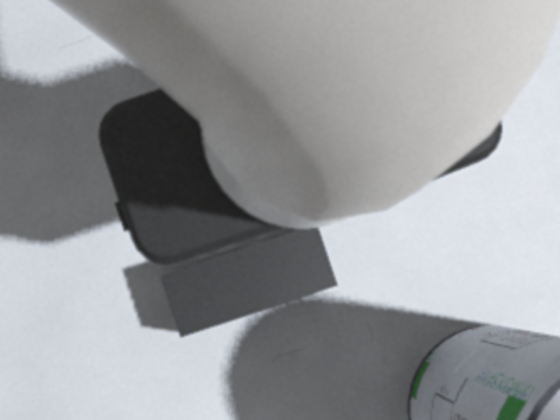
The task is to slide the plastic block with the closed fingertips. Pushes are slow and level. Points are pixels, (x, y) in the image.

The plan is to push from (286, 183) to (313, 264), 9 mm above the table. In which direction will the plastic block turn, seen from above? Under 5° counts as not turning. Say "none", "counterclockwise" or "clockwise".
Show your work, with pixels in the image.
In the image, it goes mostly down.
The center of mass is at (247, 280).
The push's line passes right of the center of mass.
Pushing down, right of the center of mass, turns it clockwise.
Answer: clockwise
